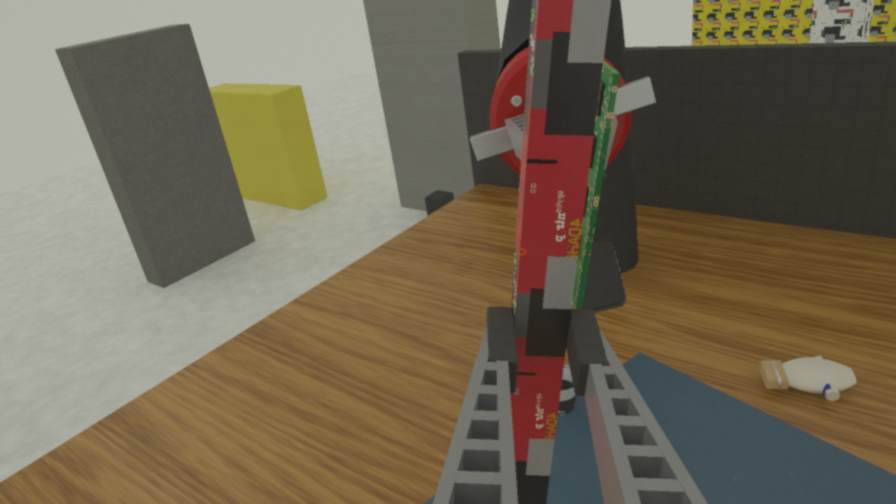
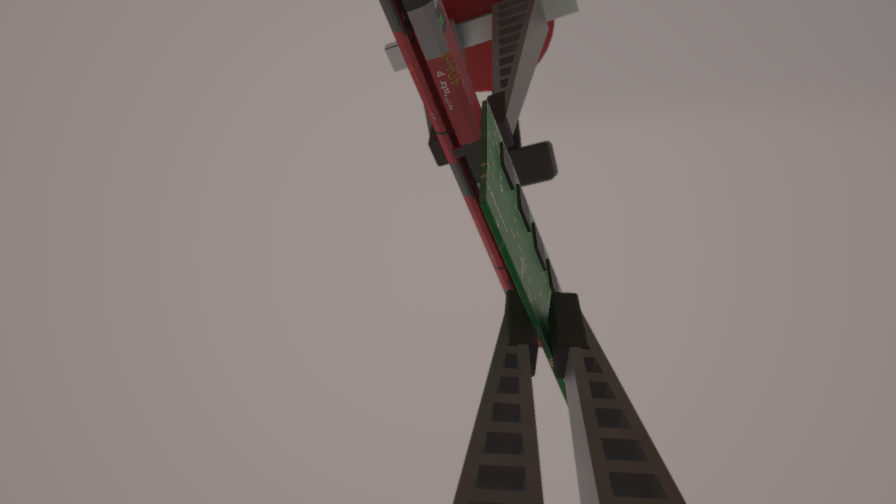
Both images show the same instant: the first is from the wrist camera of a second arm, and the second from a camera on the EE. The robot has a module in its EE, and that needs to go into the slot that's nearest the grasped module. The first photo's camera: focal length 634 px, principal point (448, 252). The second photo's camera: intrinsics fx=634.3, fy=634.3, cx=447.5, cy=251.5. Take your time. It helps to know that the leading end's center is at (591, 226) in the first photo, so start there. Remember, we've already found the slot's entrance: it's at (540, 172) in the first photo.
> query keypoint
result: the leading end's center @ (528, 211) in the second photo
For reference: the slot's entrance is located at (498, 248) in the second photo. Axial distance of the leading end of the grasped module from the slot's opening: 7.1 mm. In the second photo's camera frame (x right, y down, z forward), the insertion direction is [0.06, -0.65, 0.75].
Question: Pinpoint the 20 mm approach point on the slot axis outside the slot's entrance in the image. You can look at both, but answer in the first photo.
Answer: (534, 142)

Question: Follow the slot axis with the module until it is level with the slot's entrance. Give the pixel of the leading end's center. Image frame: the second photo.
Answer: (527, 198)

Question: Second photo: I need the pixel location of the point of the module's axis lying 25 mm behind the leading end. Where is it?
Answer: (532, 252)

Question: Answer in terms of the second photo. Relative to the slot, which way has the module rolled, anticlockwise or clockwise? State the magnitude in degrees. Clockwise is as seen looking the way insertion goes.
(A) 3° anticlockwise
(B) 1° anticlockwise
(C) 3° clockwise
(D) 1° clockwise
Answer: A

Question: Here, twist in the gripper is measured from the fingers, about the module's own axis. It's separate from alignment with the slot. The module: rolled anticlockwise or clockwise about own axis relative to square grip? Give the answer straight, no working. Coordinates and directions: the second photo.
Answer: Anticlockwise

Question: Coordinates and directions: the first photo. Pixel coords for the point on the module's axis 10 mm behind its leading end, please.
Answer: (588, 214)

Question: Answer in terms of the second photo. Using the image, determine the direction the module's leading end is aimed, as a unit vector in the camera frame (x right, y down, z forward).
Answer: [0.05, -0.53, 0.85]

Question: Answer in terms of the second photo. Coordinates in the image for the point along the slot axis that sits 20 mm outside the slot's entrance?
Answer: (498, 288)

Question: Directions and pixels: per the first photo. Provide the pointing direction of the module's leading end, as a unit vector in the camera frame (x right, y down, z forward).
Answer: [-0.11, 0.37, -0.92]

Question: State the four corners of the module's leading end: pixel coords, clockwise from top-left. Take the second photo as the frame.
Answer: (484, 106), (489, 104), (565, 299), (561, 300)

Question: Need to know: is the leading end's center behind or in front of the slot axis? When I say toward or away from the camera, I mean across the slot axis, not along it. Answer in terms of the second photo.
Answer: In front

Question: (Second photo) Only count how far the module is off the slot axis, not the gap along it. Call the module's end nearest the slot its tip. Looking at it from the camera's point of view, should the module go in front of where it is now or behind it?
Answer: behind

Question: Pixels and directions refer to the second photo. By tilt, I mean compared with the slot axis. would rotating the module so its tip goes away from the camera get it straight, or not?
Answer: no

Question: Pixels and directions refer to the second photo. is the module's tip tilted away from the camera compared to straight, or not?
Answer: yes

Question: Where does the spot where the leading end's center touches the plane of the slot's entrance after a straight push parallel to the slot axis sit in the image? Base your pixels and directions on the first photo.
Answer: (596, 239)

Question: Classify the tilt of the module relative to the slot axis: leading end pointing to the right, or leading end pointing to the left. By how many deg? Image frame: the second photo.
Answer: 1° left

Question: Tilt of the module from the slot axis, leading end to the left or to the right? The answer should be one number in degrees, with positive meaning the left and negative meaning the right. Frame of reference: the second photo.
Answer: +1

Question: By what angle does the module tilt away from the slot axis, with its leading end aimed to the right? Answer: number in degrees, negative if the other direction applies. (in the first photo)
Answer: -1

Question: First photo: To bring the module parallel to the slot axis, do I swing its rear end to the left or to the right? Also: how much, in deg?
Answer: 1° left
